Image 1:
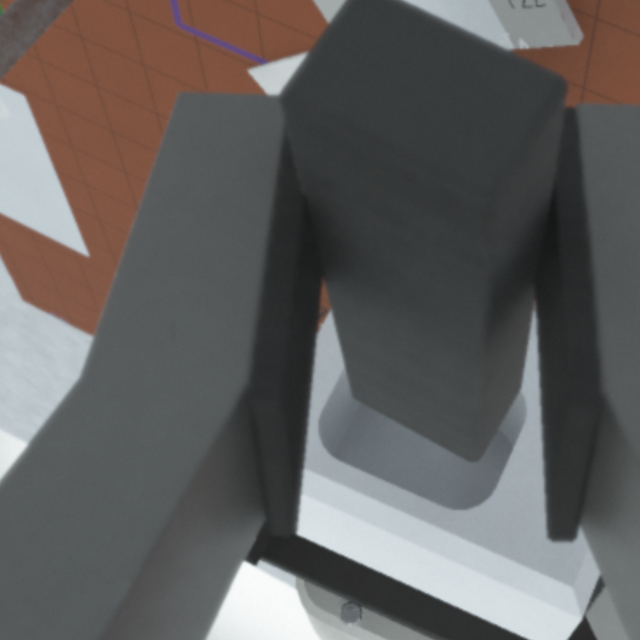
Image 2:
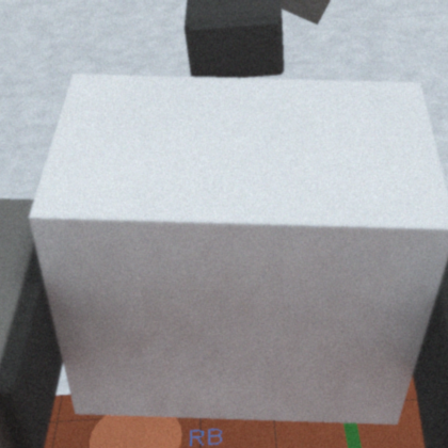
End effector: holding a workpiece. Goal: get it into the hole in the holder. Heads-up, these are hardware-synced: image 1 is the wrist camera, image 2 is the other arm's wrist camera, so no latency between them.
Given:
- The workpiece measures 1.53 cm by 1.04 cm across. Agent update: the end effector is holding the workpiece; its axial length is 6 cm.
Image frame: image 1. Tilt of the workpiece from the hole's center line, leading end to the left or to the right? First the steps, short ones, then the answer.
Leading end at (436, 390)
50 mm back along its center line: (426, 163)
If it were straight, that would be at (448, 151)
The difference has a component of 21.0 px to the left
At about 14.65 px/mm, that's 21.0 / 14.65 = 1.4 mm
Its rear end leans asin(1.4 / 50) = 2° that way, so its leading end points to the right
Answer: right
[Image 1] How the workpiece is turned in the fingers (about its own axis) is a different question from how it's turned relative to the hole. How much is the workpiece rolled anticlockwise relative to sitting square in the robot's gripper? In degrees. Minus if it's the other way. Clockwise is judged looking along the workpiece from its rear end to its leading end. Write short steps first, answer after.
Across its leading end, its midline runs from (380, 360) to (494, 421)
Square in the fingers, that would run from (371, 390) to (502, 391)
So it's rolled about 29° clockwise
Answer: -29
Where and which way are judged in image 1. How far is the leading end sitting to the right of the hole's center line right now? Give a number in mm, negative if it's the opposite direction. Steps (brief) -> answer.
Leading end at (436, 390), hole at (423, 417)
Gap along the axis ≈ 22.9 mm
Pushed straight in, it lands at (433, 452)
Its miss has a component of 11.8 px to the right
Scale that way ≈ 8.21 px/mm
Offset = 11.8 / 8.21 = 1.4 mm
Answer: 1.4
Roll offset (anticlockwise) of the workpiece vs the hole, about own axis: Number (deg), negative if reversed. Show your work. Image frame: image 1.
Across its leading end, its midline runs from (380, 360) to (494, 421)
Matched to the hole, that would run from (377, 366) to (496, 416)
So it's rolled about 6° clockwise
Answer: -6
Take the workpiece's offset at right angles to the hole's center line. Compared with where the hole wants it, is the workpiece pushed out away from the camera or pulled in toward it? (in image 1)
Pulled in
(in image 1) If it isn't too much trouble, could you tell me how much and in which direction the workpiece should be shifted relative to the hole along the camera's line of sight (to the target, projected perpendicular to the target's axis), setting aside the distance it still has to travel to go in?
4.4 mm away from the camera
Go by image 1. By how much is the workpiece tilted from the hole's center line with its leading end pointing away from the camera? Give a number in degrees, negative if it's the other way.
1
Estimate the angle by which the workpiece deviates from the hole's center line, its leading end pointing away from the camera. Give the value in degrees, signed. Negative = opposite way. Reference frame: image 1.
1
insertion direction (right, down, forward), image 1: [-0.03, 0.40, 0.92]
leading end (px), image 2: (235, 52)
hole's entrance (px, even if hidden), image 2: (209, 157)
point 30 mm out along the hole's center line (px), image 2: (217, 49)
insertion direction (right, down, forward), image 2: [-0.04, 0.74, -0.67]
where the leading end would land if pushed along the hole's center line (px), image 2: (231, 137)
